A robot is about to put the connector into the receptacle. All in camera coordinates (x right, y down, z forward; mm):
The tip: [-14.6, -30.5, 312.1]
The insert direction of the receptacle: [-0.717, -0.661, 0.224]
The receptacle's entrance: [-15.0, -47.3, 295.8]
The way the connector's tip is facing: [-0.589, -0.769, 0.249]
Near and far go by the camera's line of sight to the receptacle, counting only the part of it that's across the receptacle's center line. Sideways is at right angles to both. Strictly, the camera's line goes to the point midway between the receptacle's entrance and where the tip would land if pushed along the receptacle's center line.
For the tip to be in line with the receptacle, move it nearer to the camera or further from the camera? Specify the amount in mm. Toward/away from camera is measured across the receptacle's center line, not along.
nearer, 18 mm

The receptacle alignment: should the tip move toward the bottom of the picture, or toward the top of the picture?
up

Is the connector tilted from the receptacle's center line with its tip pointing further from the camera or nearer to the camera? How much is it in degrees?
further, 2 deg

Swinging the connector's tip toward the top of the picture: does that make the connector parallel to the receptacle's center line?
no
